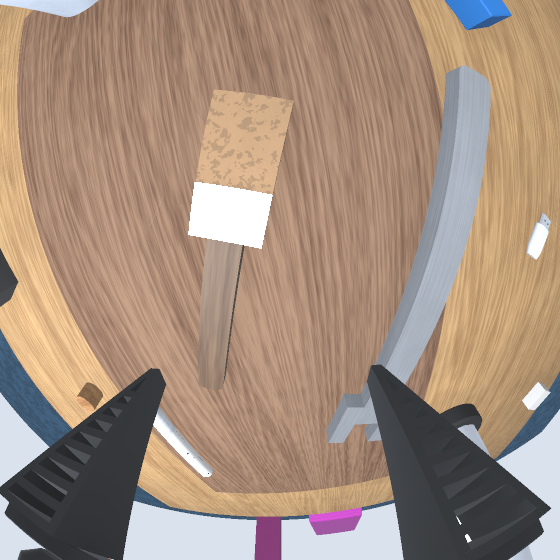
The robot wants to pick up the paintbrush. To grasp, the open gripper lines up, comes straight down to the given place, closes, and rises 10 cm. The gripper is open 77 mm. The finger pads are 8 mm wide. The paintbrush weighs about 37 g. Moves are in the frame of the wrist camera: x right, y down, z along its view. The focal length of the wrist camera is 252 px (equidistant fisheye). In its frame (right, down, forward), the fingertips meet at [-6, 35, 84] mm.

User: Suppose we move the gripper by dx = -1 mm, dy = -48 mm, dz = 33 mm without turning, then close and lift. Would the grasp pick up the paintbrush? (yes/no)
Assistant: no

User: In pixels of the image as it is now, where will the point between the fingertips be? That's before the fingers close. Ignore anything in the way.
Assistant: [263, 254]
